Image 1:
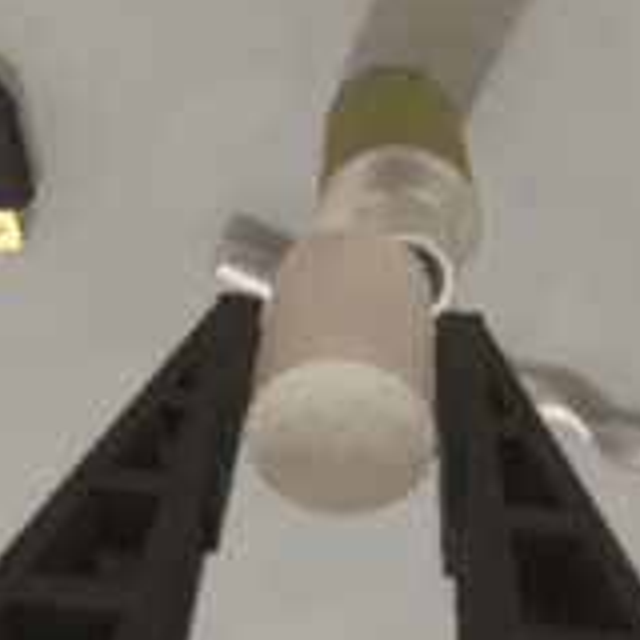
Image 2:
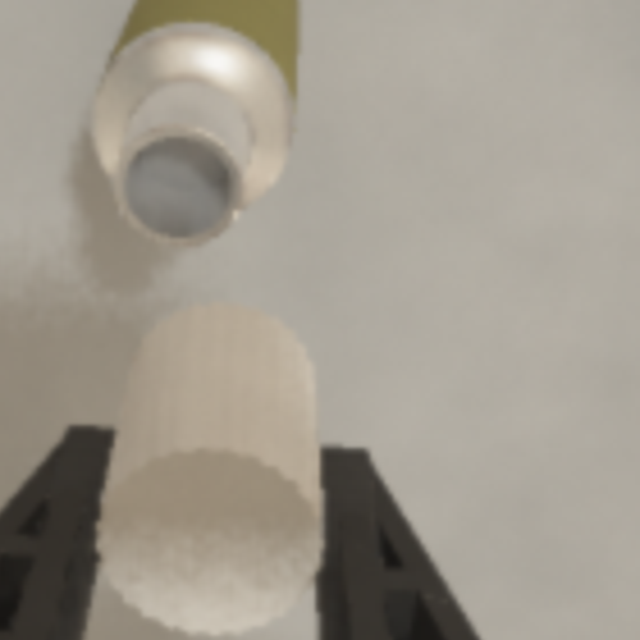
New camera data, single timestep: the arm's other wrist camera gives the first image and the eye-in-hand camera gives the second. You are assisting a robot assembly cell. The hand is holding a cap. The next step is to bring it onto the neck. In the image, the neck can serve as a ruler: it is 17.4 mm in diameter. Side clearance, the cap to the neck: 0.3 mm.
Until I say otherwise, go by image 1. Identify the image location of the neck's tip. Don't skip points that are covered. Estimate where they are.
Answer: [400, 281]
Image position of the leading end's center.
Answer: [351, 296]
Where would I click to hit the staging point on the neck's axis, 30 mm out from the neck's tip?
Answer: [406, 377]
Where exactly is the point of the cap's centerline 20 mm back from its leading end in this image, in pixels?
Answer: [344, 381]
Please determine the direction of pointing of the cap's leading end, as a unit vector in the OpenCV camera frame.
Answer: [0.10, -0.46, 0.88]
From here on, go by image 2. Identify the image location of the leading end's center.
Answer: [221, 386]
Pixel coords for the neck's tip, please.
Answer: [177, 188]
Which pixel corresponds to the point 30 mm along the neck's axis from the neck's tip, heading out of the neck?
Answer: [152, 296]
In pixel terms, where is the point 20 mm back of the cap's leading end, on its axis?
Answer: [214, 479]
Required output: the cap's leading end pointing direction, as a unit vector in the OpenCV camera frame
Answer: [0.10, -0.46, 0.88]
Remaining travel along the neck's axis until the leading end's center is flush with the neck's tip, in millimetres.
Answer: 29.1 mm
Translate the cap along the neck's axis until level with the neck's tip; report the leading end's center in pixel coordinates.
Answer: [235, 272]
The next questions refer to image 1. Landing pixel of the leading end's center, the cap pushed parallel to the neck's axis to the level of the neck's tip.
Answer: [353, 212]
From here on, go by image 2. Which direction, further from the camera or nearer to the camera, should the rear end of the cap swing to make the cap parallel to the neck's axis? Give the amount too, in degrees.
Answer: 4° further
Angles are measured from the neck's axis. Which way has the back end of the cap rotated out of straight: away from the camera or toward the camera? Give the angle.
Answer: Toward the camera, 4°
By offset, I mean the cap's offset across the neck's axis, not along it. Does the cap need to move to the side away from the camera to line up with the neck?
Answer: No
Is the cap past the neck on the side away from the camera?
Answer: Yes
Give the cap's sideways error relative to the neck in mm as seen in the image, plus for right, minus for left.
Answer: +9.6 mm
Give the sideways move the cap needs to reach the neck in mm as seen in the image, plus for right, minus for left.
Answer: -9.6 mm
